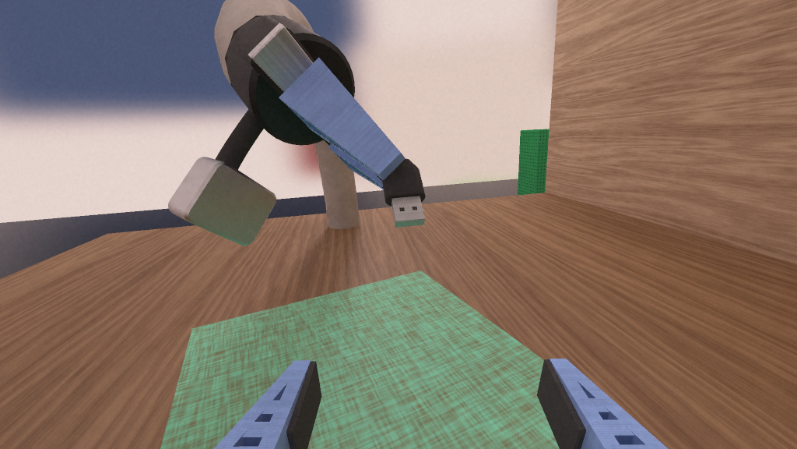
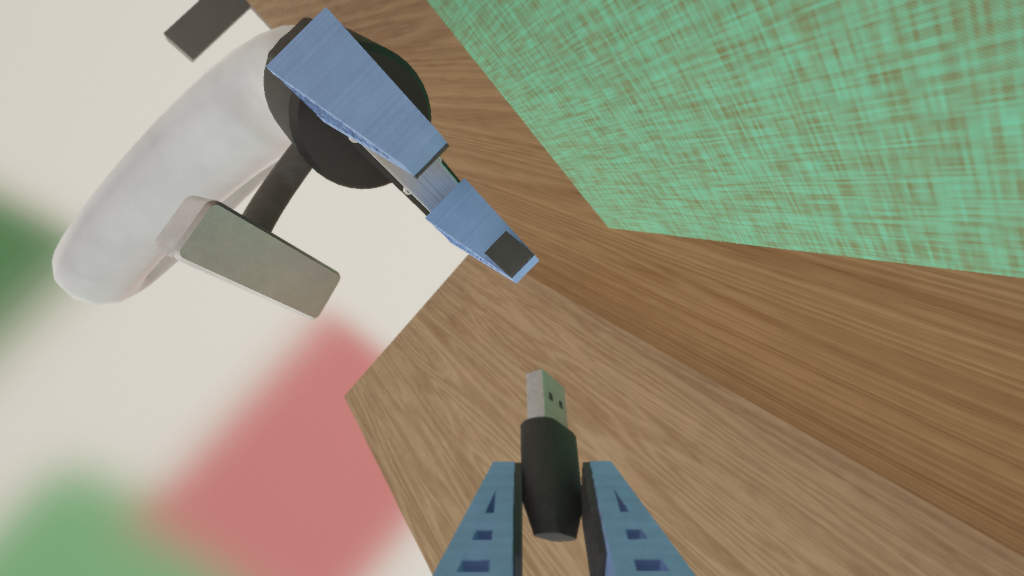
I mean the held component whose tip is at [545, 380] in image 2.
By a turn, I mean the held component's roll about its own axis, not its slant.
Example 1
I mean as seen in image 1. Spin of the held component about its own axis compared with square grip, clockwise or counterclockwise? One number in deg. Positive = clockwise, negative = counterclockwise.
+29
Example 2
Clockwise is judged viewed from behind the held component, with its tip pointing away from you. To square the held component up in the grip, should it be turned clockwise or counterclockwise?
clockwise
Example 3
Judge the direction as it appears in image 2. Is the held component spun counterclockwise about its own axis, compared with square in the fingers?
yes
